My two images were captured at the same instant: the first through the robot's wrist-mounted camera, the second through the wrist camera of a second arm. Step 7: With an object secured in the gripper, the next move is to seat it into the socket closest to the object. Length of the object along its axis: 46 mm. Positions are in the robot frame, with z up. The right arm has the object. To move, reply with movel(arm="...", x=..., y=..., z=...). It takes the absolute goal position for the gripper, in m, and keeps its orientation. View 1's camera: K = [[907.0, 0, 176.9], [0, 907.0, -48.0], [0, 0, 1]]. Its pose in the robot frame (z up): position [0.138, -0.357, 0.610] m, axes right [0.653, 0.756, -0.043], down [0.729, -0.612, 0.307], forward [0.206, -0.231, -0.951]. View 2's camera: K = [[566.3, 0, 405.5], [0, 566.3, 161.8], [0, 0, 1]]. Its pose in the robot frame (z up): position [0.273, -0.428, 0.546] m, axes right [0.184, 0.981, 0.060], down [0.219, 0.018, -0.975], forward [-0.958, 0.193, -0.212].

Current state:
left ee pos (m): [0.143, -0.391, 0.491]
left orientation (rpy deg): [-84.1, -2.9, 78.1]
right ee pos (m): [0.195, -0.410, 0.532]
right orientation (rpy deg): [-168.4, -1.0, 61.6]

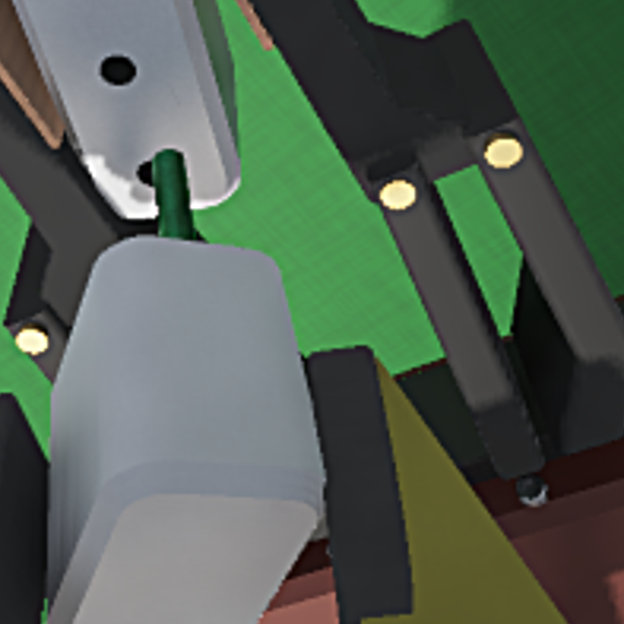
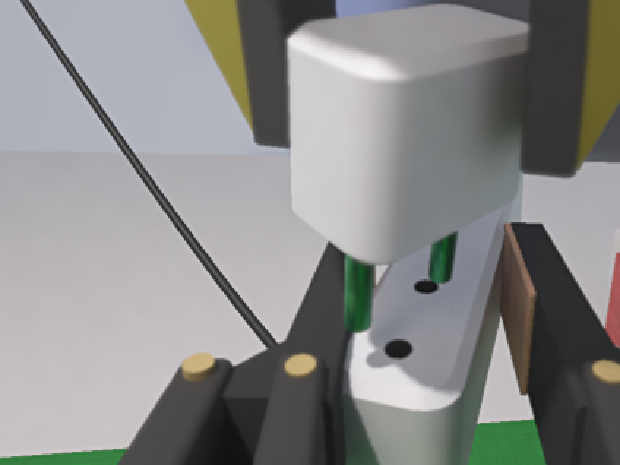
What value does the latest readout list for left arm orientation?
[-84.1, -2.9, 78.1]
